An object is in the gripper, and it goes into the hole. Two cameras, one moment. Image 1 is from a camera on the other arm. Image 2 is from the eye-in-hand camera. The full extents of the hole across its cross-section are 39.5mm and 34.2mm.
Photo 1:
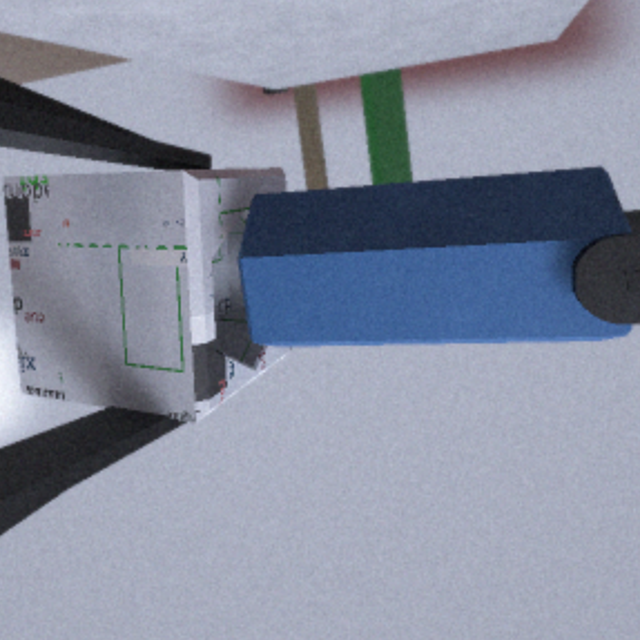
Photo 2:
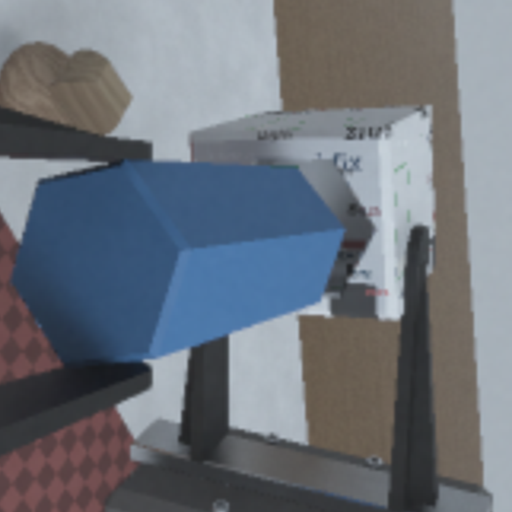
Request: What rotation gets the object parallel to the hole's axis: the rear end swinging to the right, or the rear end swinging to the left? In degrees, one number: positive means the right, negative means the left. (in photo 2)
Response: 4
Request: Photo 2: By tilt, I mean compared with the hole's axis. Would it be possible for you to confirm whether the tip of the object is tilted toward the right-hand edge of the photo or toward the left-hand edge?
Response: It is tilted toward the right-hand edge.
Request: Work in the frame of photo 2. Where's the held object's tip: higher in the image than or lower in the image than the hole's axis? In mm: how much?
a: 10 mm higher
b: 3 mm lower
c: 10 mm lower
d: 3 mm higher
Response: b
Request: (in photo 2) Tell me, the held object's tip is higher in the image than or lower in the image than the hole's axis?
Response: lower
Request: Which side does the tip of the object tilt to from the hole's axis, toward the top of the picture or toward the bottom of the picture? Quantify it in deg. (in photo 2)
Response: down, 10 degrees
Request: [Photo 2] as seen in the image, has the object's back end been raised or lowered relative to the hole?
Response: it's been raised.
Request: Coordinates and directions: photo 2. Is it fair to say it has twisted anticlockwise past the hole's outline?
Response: Yes
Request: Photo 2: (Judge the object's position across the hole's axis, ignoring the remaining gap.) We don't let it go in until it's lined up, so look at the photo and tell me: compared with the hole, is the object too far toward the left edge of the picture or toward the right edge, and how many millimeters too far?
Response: Toward the left edge, 4 mm
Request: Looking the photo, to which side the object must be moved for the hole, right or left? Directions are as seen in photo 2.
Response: Right
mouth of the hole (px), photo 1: [252, 289]
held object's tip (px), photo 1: [262, 273]
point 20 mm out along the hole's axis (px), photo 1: [328, 293]
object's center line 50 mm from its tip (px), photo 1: [481, 263]
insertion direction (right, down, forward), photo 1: [-0.92, -0.01, 0.40]
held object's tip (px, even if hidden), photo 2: [275, 240]
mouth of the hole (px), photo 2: [297, 227]
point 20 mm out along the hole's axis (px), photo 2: [268, 247]
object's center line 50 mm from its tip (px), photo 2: [169, 255]
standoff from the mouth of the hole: 4 mm
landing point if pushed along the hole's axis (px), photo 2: [281, 236]
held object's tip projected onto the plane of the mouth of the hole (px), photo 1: [246, 272]
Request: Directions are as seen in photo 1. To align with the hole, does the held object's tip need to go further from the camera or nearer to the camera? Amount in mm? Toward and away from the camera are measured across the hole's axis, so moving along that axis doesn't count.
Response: further, 3 mm
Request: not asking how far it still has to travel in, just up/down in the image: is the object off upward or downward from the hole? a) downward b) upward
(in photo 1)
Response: b
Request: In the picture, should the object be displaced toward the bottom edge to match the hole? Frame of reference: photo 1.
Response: Yes
